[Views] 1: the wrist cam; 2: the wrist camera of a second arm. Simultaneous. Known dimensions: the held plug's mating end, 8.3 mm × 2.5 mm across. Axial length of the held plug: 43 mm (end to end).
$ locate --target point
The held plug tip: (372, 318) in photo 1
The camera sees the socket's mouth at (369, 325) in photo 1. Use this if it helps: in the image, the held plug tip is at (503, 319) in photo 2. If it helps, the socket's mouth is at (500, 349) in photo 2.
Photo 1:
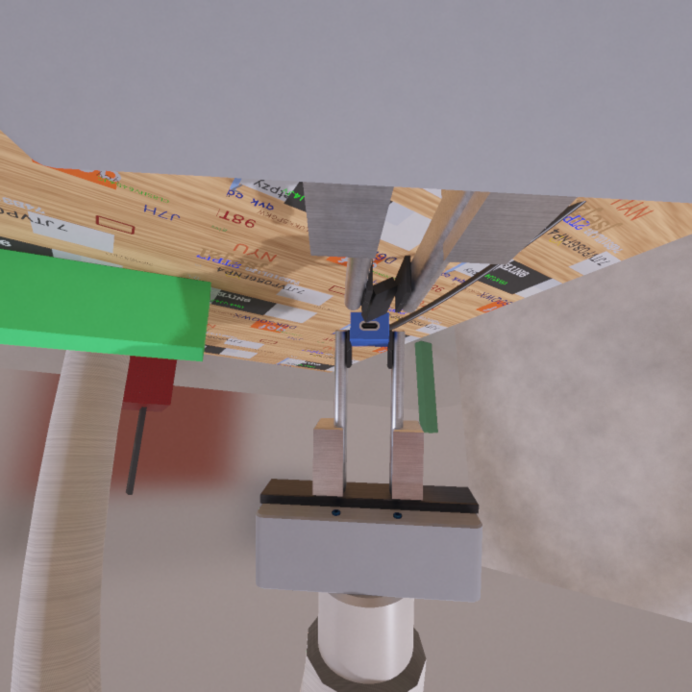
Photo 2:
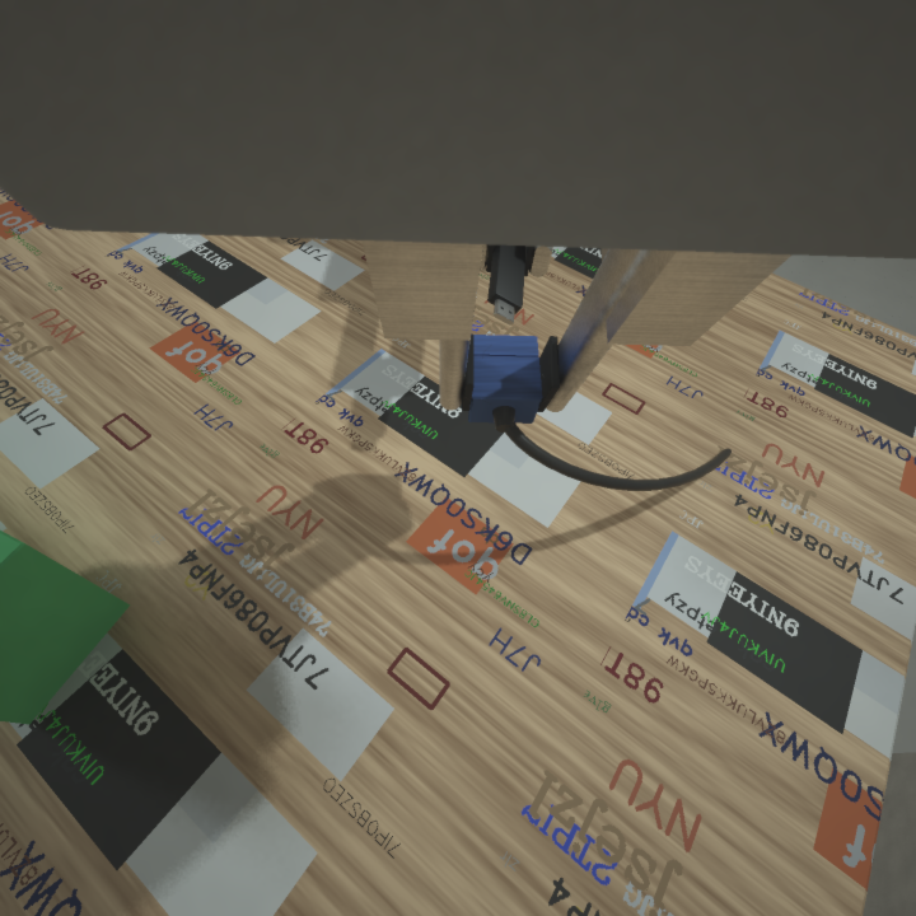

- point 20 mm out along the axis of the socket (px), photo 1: (369, 317)
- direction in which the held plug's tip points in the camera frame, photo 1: [-0.05, 0.22, 0.97]
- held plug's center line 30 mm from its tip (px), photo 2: (508, 261)
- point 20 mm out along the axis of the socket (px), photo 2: (498, 303)
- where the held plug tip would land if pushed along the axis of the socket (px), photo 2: (505, 351)
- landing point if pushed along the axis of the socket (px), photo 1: (372, 324)

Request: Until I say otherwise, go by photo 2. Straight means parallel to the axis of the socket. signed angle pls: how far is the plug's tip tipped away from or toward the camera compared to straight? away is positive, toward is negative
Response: -5°

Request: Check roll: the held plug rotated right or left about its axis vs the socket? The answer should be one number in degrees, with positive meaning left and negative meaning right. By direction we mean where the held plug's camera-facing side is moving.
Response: -28

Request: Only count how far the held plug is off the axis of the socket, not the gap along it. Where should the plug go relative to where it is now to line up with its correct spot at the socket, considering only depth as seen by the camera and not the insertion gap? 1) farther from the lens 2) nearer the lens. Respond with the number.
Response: 2

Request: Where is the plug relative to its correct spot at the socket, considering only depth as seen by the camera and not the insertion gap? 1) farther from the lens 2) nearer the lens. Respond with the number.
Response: 1

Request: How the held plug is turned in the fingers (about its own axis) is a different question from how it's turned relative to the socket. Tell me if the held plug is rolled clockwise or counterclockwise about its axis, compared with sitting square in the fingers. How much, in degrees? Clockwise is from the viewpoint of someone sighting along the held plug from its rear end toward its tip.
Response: counterclockwise, 28°

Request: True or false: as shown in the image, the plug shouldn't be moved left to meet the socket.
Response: False

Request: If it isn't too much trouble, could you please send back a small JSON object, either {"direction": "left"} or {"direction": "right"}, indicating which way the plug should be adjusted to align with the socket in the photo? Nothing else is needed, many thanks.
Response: {"direction": "left"}

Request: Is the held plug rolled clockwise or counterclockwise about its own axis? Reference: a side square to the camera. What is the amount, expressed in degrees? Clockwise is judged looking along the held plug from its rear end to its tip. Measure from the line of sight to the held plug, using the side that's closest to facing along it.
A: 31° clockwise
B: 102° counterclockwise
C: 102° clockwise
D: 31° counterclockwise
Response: D

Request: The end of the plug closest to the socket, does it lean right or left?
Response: It leans left.

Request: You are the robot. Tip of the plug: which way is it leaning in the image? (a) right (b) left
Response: b
